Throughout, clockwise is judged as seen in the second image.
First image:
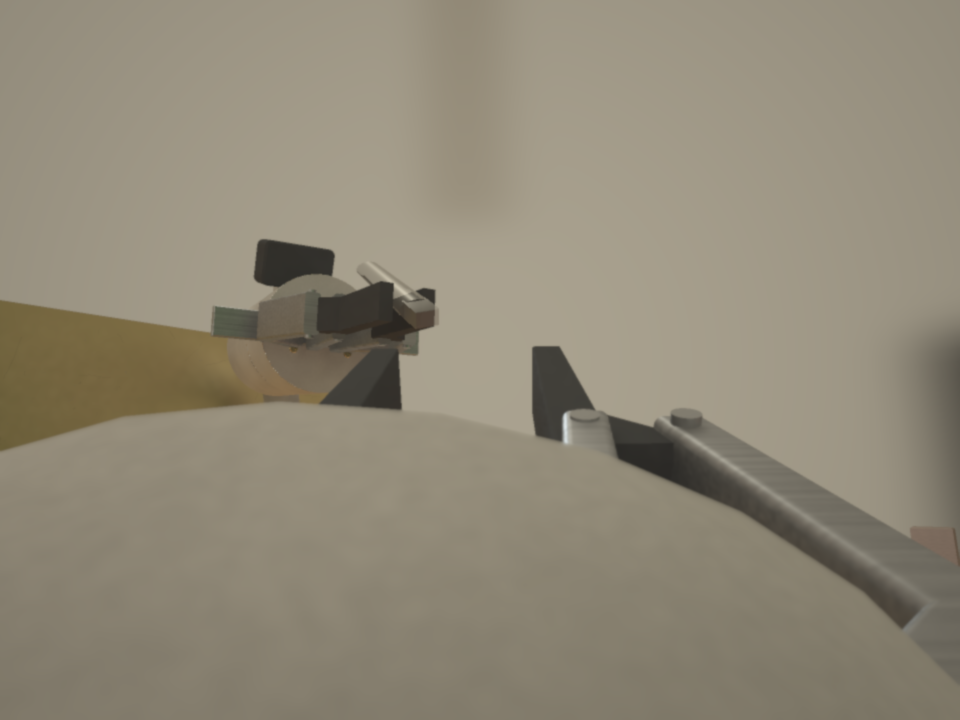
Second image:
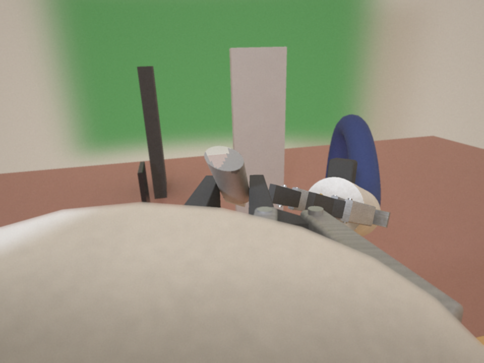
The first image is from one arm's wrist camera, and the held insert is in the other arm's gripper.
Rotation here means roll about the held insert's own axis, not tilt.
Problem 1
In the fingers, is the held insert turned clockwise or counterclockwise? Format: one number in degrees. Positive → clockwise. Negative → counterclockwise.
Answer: 16
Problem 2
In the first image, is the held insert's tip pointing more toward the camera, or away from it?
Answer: Toward
